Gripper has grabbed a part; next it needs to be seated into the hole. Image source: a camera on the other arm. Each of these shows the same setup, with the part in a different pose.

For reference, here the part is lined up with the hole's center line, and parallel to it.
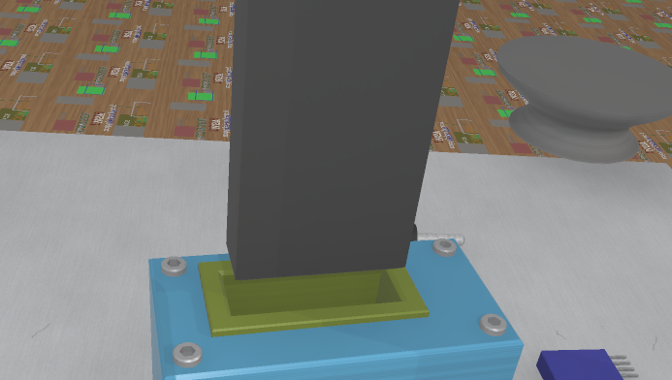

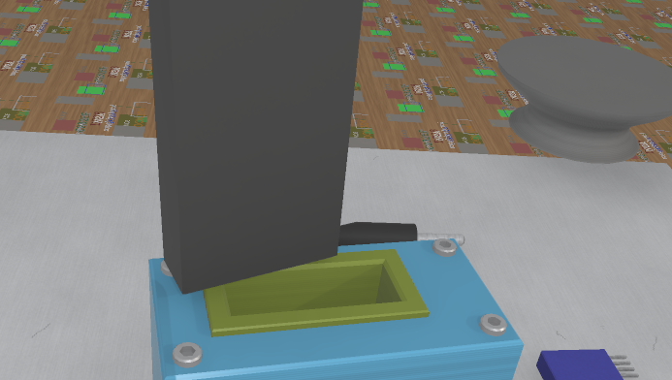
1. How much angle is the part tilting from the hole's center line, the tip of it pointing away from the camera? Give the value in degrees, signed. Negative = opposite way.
1
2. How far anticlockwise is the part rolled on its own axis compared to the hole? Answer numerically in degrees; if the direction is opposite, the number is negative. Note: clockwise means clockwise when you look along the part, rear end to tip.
13
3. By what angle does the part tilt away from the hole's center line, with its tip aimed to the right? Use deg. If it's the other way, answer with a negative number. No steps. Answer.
2
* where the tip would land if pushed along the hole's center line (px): [251, 266]

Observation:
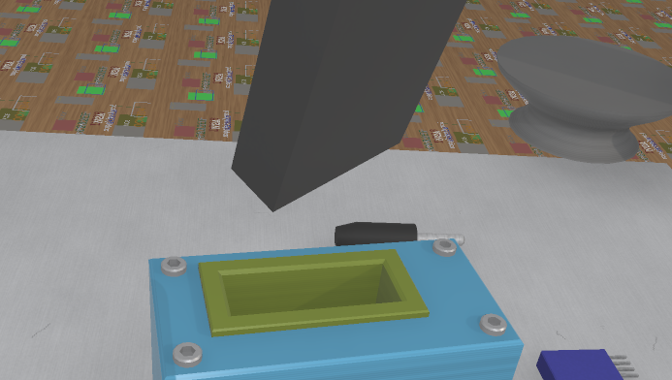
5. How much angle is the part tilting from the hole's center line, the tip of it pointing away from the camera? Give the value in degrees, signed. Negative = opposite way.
16
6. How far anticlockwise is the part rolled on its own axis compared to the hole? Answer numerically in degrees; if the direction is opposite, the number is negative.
32
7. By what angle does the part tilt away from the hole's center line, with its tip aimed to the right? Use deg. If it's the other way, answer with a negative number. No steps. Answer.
-10
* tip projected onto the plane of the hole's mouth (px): [305, 270]
